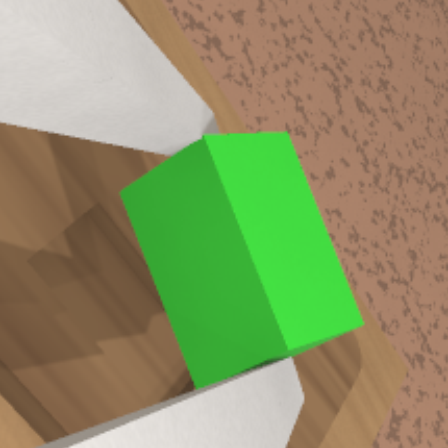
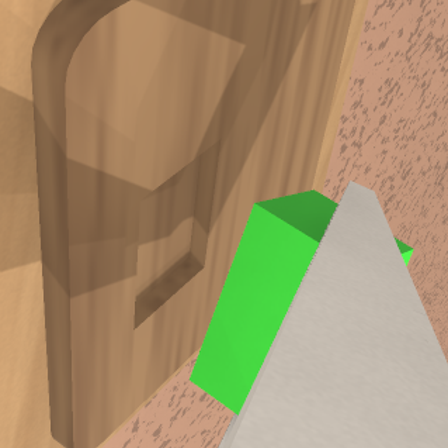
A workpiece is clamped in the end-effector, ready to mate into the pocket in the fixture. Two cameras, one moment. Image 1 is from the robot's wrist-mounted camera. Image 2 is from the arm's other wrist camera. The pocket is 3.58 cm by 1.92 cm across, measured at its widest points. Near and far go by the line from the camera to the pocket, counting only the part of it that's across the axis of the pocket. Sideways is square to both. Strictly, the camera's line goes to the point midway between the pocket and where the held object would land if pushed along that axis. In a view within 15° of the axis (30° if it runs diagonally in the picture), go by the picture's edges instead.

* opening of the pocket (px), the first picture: (132,313)
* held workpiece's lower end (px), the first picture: (201,281)
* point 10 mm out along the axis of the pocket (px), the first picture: (173,297)
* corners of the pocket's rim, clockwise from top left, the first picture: (26,260), (98,201), (219,356), (166,425)
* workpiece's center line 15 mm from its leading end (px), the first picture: (259,249)
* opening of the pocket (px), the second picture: (176,237)
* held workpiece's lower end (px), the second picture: (252,282)
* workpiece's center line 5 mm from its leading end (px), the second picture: (274,297)
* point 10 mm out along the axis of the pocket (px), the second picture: (220,267)
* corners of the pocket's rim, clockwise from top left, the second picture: (140,200), (221,138), (204,267), (133,330)
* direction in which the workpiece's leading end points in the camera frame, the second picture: [-0.83, -0.45, 0.34]
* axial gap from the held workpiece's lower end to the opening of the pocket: 16.4 mm
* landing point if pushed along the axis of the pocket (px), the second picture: (179,232)
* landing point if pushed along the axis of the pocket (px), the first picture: (132,308)
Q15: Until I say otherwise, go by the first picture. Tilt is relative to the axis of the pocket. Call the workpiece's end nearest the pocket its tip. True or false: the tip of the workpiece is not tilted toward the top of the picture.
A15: True
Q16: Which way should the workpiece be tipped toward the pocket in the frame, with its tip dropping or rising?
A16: rising
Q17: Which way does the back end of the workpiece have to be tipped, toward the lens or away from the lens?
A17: Away from the lens
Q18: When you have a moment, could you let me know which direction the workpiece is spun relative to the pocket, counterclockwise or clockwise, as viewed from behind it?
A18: Clockwise
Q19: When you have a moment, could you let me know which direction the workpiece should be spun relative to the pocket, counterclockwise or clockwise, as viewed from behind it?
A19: Counterclockwise
